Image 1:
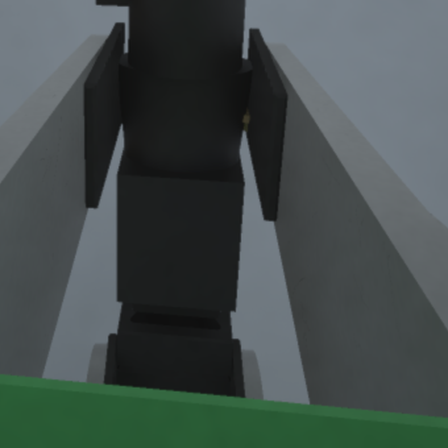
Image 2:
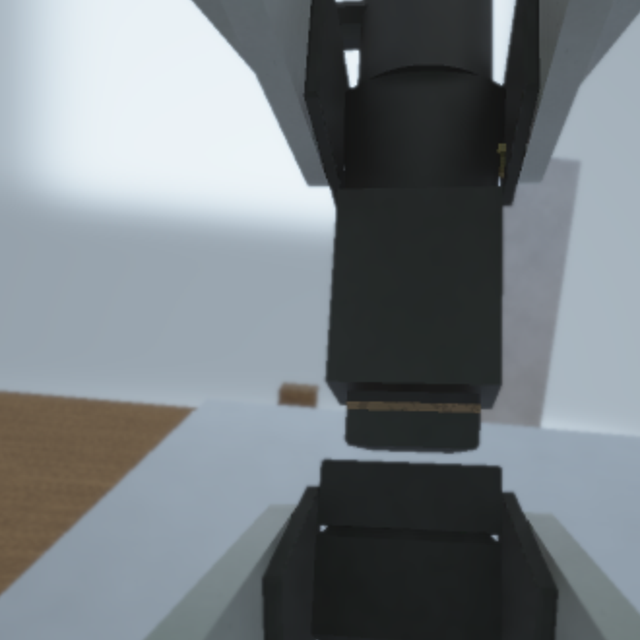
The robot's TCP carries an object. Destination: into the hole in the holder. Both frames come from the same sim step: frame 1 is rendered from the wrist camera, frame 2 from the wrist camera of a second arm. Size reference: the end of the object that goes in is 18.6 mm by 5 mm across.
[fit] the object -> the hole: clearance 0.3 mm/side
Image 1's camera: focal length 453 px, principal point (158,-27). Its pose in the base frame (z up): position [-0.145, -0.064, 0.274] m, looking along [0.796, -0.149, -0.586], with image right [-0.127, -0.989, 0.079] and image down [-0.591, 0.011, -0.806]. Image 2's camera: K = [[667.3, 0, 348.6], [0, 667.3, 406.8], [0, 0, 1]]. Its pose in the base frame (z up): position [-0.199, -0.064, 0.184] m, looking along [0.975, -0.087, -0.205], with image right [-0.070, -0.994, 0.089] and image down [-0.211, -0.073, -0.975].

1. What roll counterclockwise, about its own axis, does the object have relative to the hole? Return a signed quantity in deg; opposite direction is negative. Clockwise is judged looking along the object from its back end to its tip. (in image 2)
0

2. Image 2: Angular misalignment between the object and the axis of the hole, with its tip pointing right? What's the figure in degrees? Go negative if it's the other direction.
0
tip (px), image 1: (175,304)
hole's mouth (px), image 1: (175,313)
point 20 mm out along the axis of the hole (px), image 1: (178,234)
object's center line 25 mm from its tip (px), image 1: (179,203)
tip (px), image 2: (411,449)
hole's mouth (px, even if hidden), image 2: (411,466)
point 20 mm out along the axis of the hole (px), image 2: (415,330)
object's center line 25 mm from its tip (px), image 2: (417,282)
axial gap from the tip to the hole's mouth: 0.0024 m
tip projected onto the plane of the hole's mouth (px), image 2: (411,466)
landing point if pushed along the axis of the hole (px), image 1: (175,313)
